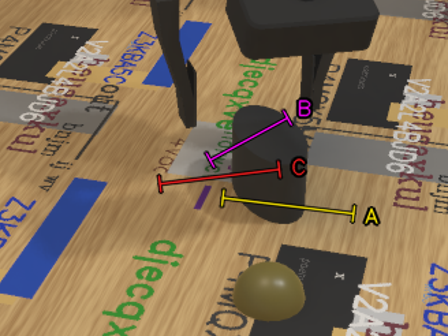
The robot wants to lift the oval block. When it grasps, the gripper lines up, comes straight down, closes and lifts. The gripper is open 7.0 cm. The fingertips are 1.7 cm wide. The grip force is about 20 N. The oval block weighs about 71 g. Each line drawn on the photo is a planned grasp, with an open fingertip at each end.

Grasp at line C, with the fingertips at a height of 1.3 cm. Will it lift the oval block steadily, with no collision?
No
